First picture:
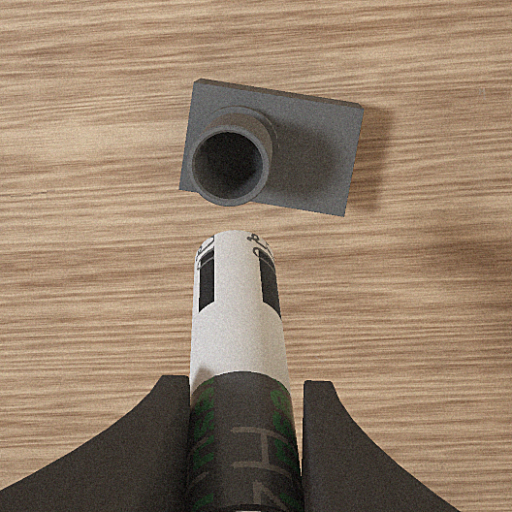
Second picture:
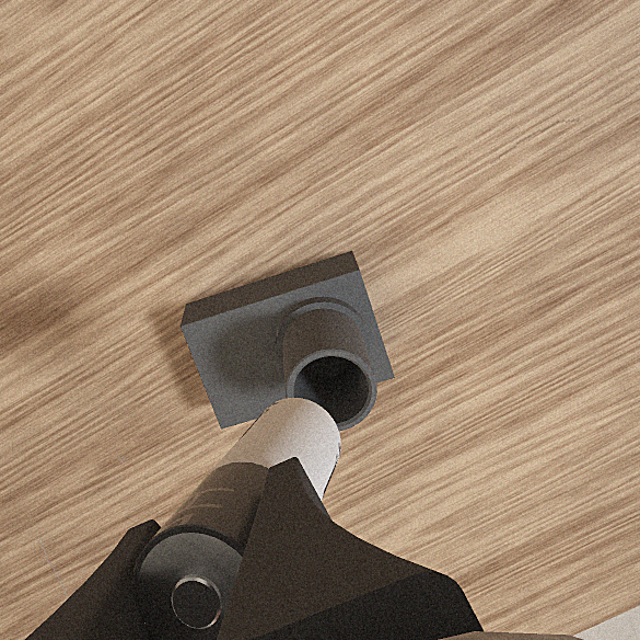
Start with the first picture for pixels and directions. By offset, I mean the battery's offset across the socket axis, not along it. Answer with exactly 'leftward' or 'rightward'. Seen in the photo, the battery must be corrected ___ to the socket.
leftward

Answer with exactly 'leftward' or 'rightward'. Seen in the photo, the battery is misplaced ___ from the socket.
rightward

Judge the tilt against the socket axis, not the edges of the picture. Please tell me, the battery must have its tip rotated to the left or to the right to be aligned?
To the right.

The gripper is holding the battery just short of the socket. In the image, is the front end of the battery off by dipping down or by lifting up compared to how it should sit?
up

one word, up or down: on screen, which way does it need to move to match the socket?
up

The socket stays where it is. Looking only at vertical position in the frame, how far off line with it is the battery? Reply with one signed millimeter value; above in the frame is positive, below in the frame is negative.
-14.0 mm

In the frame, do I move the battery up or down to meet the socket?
up
